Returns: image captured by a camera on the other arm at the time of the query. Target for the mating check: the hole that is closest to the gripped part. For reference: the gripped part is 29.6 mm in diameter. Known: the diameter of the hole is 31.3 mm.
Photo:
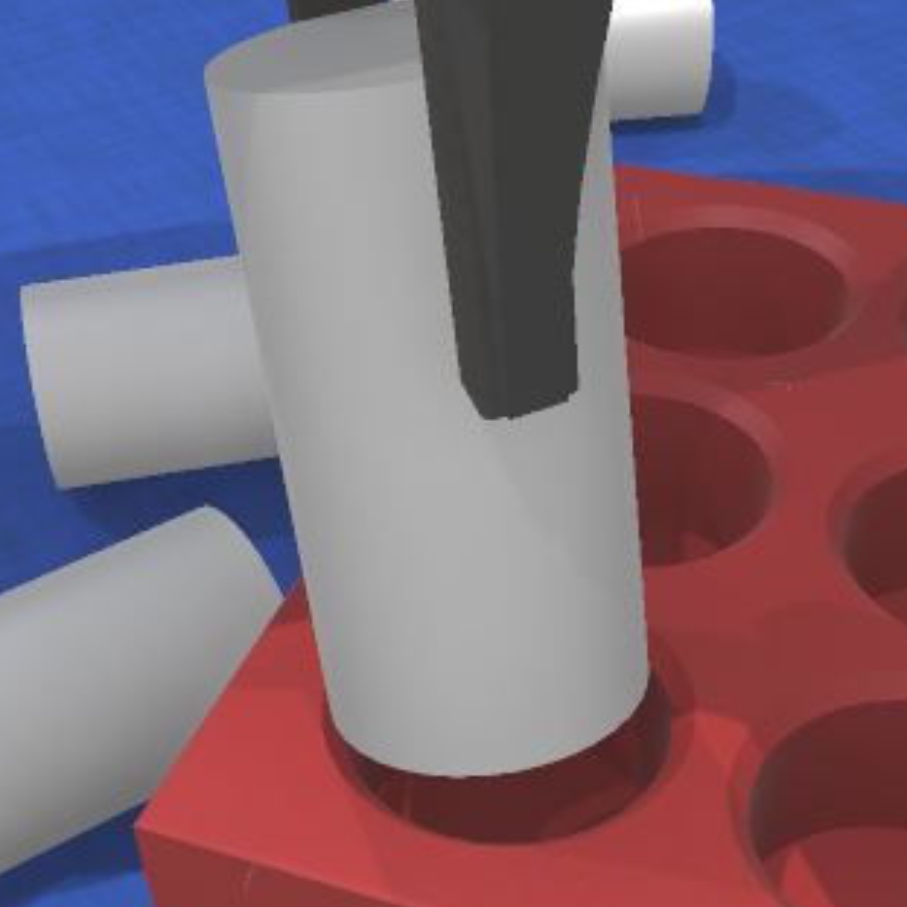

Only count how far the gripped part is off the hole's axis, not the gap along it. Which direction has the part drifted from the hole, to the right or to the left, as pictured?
It has drifted to the left.
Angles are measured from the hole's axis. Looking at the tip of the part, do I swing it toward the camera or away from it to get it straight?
Away
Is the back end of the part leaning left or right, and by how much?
Left, 6°
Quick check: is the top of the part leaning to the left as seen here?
Yes.
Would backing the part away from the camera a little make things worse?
No
